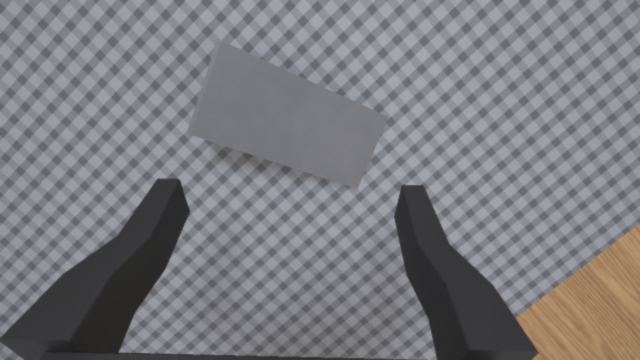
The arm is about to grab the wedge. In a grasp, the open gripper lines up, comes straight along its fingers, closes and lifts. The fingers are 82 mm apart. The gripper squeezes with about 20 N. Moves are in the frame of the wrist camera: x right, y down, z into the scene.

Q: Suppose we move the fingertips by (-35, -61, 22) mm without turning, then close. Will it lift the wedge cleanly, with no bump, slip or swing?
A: No.
